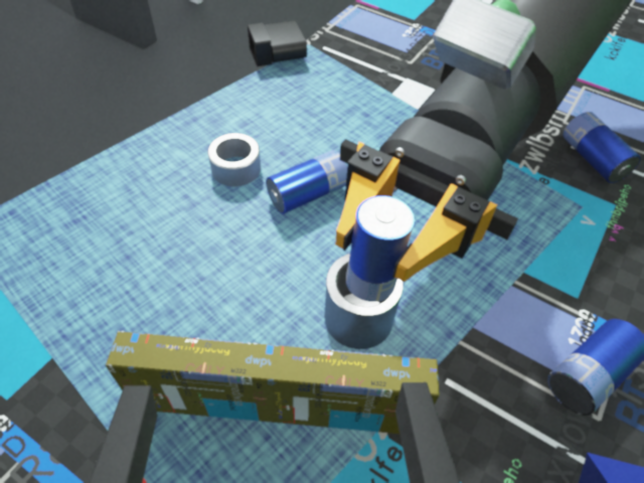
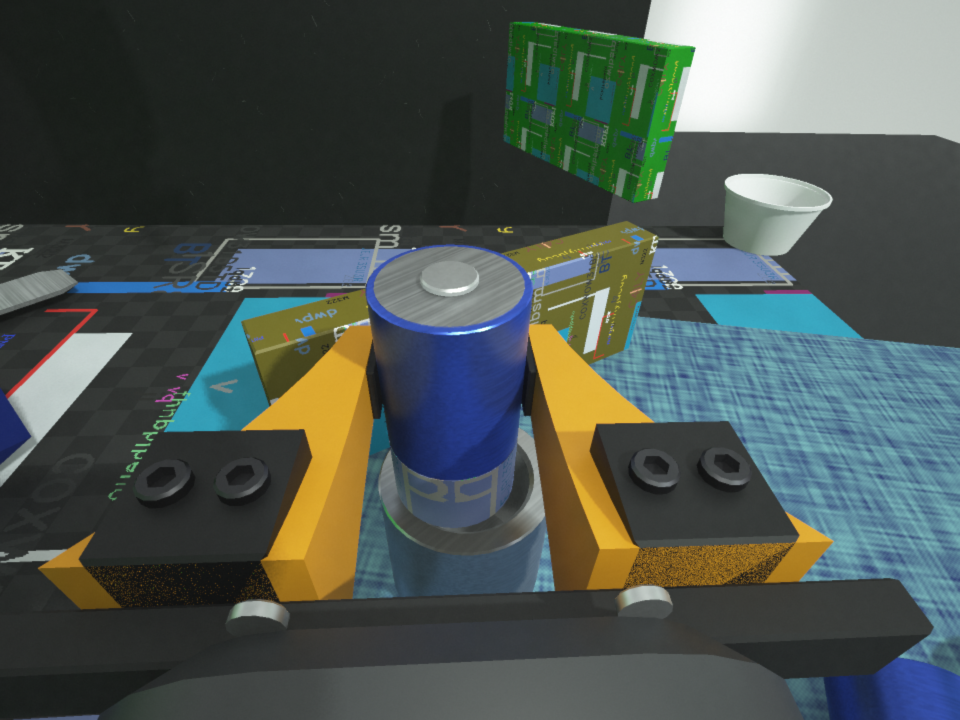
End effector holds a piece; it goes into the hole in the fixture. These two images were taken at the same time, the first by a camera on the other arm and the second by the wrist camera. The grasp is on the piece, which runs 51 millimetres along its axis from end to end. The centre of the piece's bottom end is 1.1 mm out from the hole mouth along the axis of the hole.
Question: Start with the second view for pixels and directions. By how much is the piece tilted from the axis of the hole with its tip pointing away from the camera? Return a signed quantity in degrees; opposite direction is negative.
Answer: 2
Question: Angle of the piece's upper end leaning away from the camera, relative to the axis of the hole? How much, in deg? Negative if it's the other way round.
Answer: -2
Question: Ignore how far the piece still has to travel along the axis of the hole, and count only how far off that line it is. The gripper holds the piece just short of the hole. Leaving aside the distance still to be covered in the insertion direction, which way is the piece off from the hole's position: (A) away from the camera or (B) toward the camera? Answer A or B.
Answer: B
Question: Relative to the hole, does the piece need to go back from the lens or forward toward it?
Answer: Back from the lens, 2 mm.
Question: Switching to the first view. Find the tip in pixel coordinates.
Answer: (370, 281)
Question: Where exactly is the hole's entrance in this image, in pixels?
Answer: (364, 281)
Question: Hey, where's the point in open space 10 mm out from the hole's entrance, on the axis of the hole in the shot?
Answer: (366, 270)
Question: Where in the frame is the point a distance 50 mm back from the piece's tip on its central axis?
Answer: (385, 216)
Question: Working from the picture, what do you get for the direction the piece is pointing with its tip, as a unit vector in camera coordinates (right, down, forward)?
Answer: [-0.07, 0.64, 0.77]
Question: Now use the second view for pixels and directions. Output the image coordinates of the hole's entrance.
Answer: (466, 473)
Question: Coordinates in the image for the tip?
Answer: (454, 476)
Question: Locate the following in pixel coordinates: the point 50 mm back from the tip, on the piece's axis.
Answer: (449, 281)
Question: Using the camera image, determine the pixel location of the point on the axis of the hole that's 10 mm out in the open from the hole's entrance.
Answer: (467, 443)
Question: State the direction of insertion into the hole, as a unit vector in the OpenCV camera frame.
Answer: [-0.03, 0.78, 0.63]
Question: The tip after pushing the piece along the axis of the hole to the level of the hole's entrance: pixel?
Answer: (454, 478)
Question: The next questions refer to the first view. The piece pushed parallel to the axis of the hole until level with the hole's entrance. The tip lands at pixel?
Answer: (370, 282)
